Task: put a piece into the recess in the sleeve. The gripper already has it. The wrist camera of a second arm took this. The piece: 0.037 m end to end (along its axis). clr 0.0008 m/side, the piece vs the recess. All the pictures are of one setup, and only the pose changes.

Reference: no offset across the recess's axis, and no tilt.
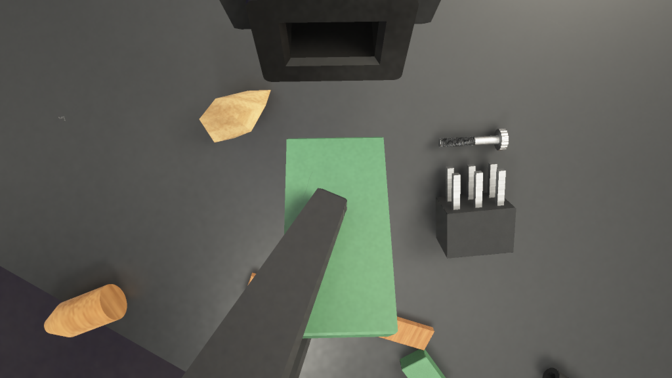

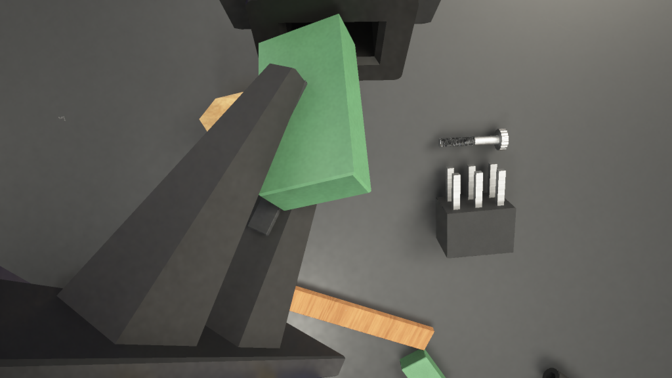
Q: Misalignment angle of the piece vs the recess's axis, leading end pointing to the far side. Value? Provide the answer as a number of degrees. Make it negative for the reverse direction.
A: +1.0

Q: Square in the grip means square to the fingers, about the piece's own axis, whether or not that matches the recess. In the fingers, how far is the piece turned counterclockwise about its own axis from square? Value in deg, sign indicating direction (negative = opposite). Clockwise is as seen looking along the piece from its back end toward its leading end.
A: 0.0

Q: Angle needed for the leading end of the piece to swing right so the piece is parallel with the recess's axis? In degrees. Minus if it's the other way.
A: +2.7

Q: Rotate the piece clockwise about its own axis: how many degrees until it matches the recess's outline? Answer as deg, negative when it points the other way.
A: +22.1
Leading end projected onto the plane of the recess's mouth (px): (307, 35)
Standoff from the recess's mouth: 1.9 mm

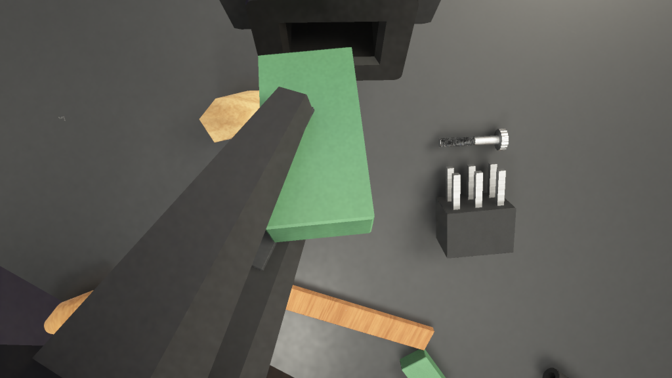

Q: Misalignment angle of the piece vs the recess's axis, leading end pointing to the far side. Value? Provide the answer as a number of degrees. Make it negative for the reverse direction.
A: -0.8

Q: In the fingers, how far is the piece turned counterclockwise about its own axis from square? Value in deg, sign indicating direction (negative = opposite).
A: -8.1

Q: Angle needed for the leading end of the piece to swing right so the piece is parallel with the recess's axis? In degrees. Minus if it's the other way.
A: +4.2

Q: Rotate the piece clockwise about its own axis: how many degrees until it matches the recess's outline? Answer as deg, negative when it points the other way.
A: +1.6
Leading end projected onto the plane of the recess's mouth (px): (307, 31)
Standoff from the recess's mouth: 9.2 mm

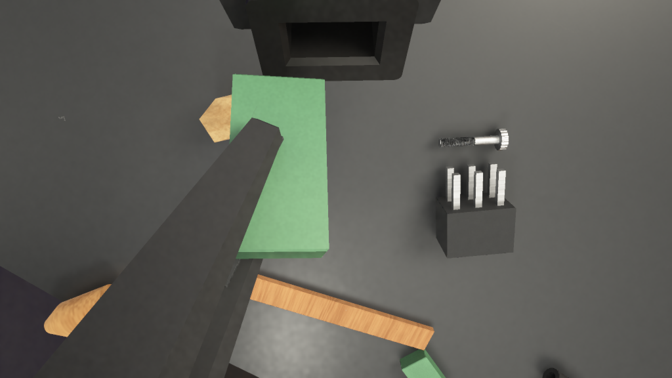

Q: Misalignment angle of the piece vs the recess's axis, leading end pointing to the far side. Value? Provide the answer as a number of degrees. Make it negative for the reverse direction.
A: -5.2

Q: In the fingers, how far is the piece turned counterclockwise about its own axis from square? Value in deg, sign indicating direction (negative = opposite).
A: -8.5

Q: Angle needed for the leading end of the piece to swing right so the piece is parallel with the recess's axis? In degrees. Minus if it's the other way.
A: +0.9

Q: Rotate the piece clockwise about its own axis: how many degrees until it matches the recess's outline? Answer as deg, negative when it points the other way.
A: -8.5
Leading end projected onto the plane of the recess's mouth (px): (280, 45)
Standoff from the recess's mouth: 11.9 mm

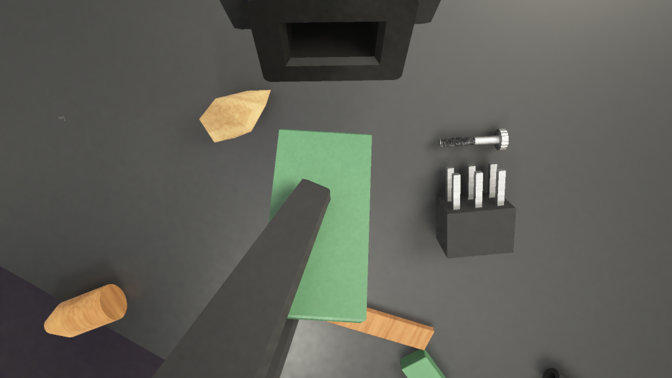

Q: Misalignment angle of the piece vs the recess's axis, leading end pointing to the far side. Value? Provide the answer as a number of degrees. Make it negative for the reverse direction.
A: -2.8

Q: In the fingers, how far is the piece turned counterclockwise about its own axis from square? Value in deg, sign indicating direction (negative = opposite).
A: -0.1

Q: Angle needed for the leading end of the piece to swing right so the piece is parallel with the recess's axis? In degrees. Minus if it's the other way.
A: -4.5

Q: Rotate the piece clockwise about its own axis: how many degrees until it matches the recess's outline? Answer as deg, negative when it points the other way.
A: -0.9
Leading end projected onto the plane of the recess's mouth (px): (324, 53)
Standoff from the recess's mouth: 23.8 mm

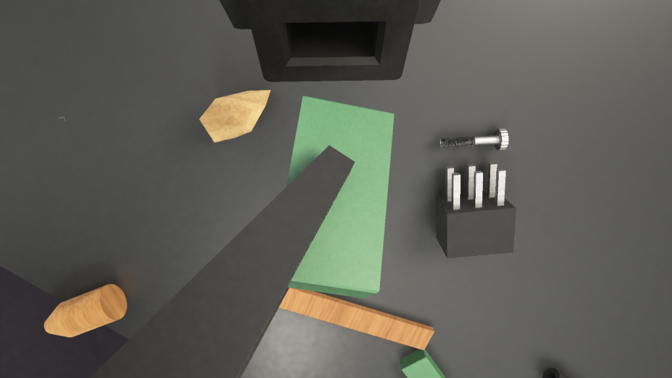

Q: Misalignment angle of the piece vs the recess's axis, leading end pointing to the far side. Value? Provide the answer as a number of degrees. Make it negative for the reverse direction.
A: -0.4

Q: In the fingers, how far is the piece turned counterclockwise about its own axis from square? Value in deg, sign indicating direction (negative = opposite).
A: 0.0

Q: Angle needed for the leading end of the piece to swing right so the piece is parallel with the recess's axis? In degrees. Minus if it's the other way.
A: -8.4

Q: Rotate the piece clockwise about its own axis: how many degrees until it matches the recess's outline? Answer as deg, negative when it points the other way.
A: -8.7
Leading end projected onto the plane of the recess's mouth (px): (342, 45)
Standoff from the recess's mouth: 19.1 mm
